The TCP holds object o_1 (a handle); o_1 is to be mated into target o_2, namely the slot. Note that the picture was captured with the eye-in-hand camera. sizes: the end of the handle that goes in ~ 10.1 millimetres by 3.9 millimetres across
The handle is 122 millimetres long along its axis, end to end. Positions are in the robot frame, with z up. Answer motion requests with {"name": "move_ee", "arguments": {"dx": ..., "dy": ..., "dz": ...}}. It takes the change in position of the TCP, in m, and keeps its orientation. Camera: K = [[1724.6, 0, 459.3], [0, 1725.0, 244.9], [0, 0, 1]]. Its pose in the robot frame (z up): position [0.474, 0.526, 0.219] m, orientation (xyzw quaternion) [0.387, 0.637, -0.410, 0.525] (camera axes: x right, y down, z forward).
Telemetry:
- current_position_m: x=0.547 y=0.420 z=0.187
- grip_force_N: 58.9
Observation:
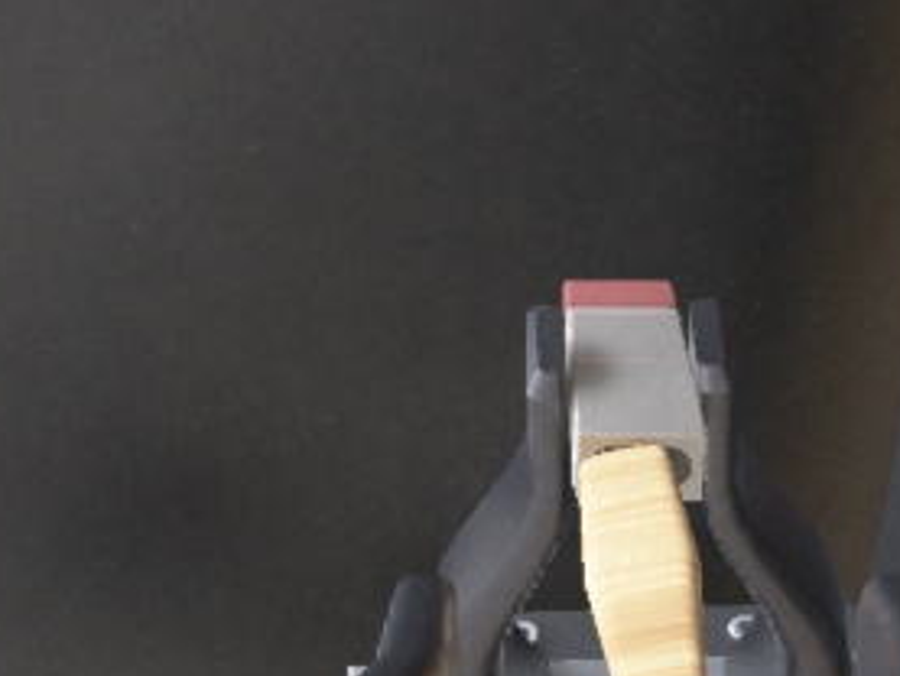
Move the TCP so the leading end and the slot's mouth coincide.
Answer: {"name": "move_ee", "arguments": {"dx": 0.001, "dy": 0.000, "dz": -0.002}}
